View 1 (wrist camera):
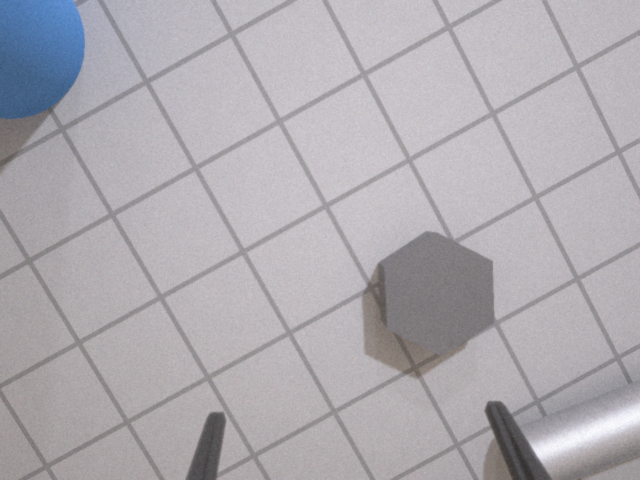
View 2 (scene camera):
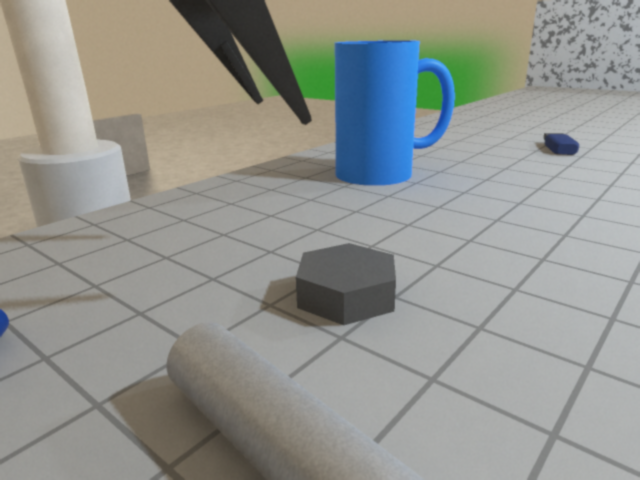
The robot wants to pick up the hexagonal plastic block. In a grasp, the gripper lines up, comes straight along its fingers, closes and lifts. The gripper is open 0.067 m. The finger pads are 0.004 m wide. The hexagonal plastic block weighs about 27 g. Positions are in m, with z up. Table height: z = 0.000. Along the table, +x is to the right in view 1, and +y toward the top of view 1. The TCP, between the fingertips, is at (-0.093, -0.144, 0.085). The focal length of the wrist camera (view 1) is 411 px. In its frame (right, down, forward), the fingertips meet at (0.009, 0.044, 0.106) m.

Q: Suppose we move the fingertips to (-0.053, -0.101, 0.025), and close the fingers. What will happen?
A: The fingers miss it, and close on air.
